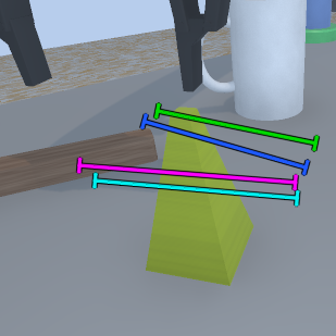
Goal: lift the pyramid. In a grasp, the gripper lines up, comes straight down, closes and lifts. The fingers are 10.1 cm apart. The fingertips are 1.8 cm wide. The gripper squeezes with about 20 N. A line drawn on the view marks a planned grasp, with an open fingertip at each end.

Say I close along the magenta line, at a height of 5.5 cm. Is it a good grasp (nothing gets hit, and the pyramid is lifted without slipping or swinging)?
Yes
